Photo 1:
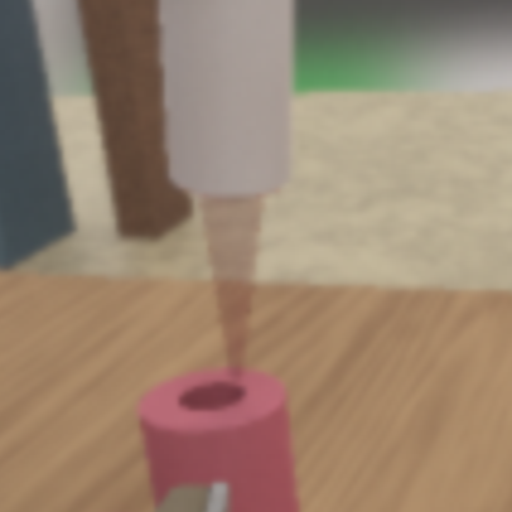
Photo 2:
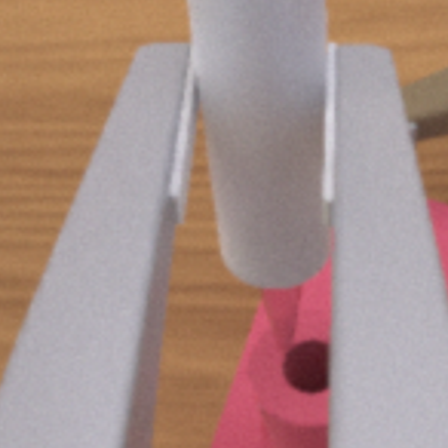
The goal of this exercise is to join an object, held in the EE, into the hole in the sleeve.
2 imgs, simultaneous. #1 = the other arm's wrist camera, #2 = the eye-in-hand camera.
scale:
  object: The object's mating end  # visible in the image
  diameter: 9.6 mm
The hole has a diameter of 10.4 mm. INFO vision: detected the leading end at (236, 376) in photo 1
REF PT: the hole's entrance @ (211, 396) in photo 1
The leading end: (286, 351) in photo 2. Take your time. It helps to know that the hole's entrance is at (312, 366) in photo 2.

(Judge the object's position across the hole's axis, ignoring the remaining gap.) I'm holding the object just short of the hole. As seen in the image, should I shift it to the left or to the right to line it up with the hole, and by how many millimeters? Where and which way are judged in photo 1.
To the left, 4 mm
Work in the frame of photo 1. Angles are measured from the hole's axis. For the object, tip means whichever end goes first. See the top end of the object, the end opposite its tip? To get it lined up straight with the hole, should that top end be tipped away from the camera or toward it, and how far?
Away from the camera, 7 degrees.
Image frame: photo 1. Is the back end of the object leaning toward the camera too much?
Yes
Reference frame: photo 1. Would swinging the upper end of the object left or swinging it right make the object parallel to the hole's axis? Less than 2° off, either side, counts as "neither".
left
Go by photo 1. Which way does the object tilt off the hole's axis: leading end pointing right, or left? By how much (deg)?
5° left
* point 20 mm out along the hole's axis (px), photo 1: (193, 270)
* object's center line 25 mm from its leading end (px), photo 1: (232, 223)
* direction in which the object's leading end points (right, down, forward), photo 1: [-0.05, 0.84, 0.54]
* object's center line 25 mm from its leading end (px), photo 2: (278, 270)
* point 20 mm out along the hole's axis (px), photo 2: (299, 319)
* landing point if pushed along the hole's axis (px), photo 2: (287, 354)
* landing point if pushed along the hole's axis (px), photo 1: (237, 385)
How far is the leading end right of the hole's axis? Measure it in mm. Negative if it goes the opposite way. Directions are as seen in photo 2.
-4
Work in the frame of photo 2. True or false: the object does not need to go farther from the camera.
True
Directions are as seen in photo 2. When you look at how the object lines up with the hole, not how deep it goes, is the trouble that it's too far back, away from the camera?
Yes
